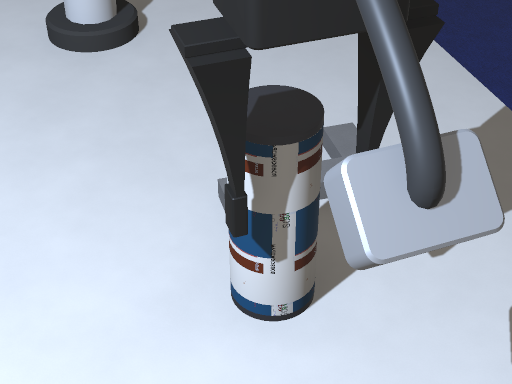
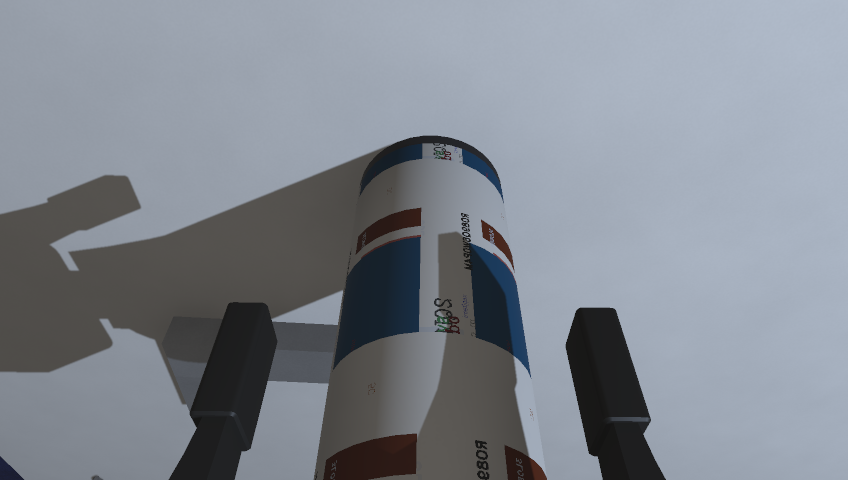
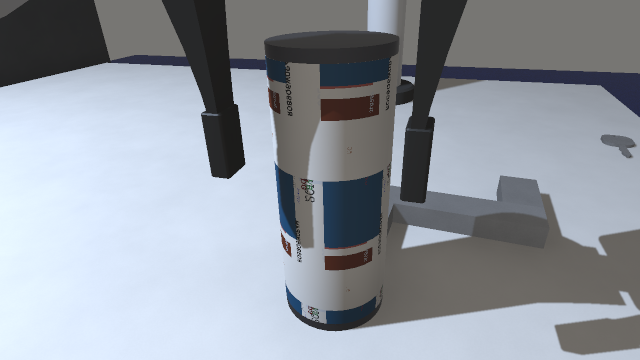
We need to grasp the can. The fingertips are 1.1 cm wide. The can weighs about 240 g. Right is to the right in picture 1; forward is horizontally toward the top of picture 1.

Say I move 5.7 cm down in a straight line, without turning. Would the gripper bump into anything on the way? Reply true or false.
false
